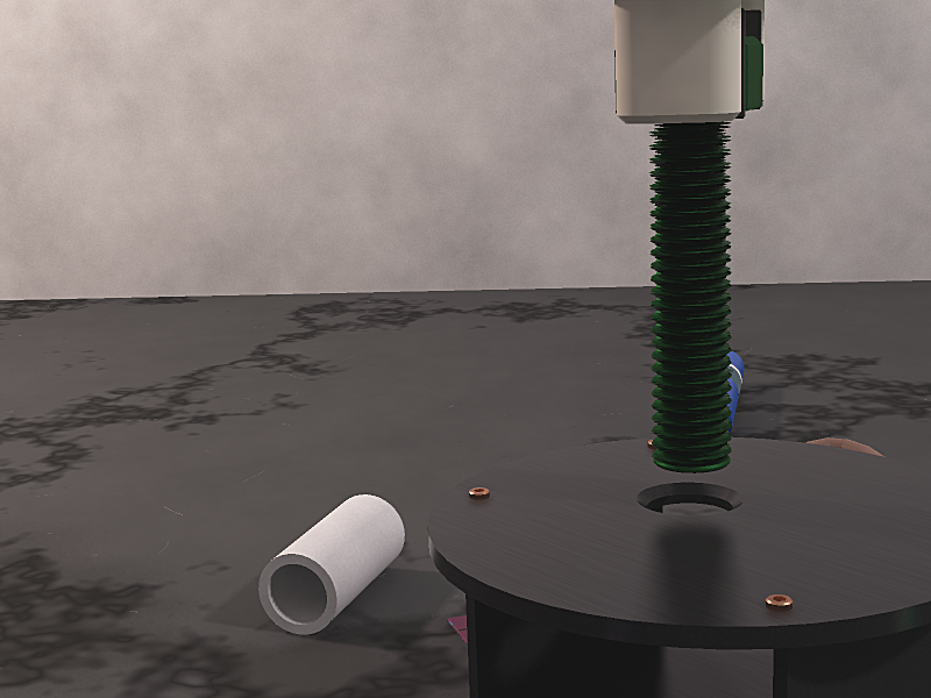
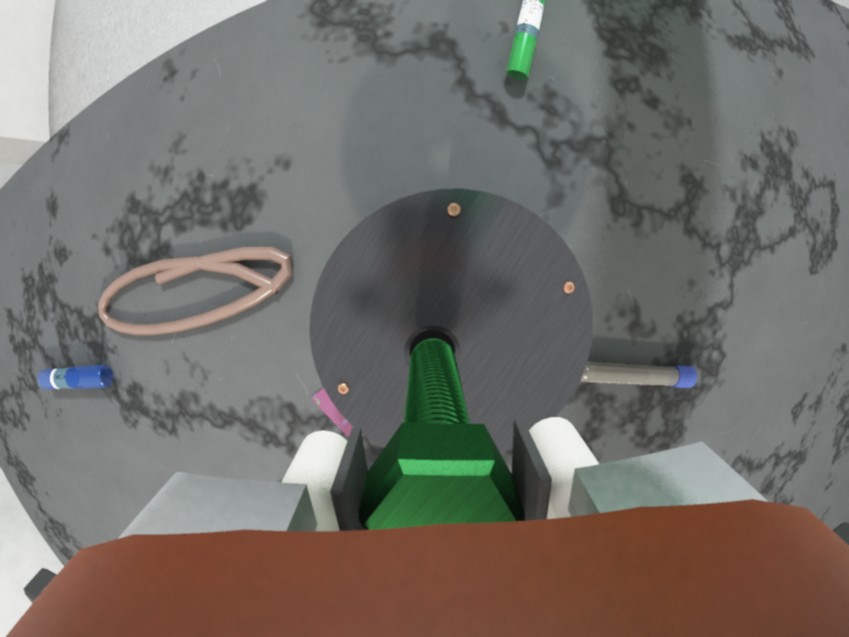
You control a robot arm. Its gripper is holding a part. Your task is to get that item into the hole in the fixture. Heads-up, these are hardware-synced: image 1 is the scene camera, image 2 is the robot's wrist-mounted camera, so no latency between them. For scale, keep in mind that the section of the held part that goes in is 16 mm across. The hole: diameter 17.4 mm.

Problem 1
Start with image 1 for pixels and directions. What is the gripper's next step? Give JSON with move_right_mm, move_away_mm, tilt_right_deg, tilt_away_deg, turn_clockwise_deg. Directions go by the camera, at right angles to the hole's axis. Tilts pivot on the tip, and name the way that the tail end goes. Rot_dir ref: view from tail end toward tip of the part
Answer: {"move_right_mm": -0.4, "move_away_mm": 0.2, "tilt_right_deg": 0, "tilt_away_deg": 0, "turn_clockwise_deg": 0}
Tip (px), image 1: [691, 462]
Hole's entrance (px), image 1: [689, 498]
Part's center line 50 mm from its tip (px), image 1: [690, 213]
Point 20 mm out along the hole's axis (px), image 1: [689, 402]
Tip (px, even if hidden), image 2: [433, 358]
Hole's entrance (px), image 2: [432, 353]
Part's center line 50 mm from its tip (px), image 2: [437, 429]
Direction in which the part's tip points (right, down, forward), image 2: [0.00, -0.22, 0.98]
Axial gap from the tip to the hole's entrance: 7.6 mm
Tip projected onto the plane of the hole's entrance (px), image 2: [432, 352]
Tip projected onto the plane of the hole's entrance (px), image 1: [691, 498]
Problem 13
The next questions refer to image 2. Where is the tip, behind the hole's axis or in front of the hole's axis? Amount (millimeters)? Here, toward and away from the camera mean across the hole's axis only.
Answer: In front, 0.5 mm
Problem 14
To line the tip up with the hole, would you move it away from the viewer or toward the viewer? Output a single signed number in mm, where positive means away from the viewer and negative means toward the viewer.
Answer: 0.5
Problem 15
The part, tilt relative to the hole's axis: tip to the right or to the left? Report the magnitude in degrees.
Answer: 0°
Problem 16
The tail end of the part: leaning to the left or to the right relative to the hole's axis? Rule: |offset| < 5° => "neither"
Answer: neither
